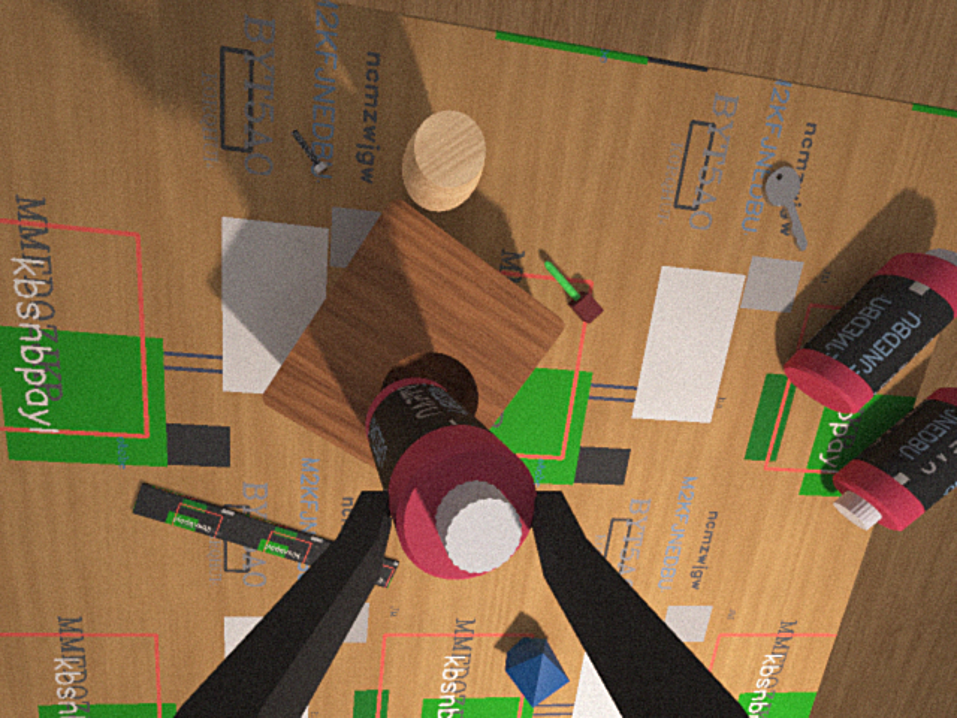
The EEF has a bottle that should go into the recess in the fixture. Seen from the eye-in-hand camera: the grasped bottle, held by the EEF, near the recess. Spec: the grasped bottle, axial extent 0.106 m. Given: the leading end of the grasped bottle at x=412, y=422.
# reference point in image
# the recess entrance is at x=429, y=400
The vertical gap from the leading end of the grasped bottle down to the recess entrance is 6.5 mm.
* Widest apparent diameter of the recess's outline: 99 px
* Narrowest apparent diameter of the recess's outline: 93 px
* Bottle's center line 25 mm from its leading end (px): x=423, y=439
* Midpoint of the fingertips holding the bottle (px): x=461, y=508
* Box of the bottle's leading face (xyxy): [369, 380, 453, 462]
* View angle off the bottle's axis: 21.1°
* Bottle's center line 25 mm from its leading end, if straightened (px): x=413, y=442
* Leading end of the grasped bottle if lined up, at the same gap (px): x=430, y=404
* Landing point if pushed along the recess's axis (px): x=412, y=417
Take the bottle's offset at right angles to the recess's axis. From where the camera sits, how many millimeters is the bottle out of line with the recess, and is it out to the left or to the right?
9.5 mm, to the left
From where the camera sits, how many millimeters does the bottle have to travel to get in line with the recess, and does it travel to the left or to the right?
9.5 mm, to the right
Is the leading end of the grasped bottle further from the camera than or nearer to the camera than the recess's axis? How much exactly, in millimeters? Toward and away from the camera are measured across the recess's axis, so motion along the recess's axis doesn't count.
Further, 8.4 mm
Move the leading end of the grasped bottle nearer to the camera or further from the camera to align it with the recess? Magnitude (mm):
Nearer, 8.4 mm
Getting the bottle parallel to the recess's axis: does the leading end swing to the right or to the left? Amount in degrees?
Right, 10.6°
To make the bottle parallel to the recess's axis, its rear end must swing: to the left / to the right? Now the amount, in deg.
Left, 10.6°
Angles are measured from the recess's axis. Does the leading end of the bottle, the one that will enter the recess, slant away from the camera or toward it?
away
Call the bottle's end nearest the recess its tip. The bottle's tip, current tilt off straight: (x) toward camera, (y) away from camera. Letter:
y
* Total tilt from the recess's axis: 10.8°
